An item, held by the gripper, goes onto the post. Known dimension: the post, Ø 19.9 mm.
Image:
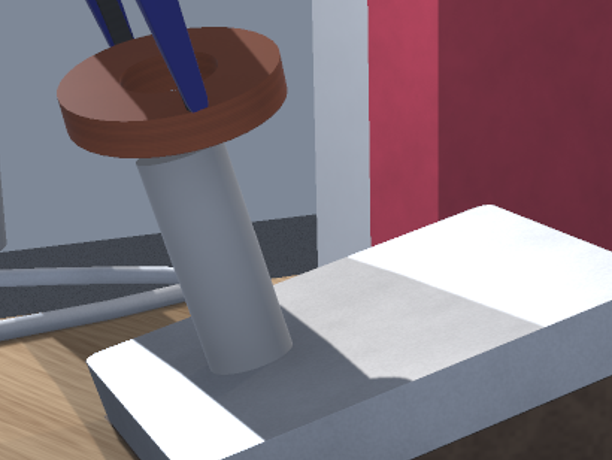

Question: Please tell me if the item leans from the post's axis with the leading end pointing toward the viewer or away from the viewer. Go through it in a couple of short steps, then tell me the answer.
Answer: If it were straight, the item would be seen about 80° from end-on
It's seen about 68° from end-on
Its tail end leans 80 - 68 = 12° toward the viewer, so its leading end points away from the viewer
=> away
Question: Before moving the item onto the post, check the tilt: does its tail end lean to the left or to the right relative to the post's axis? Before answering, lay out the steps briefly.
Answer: Leading end at (177, 108)
10 mm back along its center line: (167, 65)
If it were straight, that would be at (162, 63)
The difference has a component of 4.0 px to the right
At about 4.68 px/mm, that's 4.0 / 4.68 = 0.9 mm
Its tail end leans asin(0.9 / 10) = 5° that way, so its leading end points to the left
=> right
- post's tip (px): (179, 149)
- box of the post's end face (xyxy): [135, 133, 222, 165]
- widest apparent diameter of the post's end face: 91 px
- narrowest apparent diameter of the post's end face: 17 px
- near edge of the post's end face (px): (181, 158)
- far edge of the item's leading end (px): (165, 68)
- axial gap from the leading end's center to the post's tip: 8.5 mm
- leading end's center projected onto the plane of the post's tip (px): (191, 146)
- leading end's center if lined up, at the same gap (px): (166, 112)
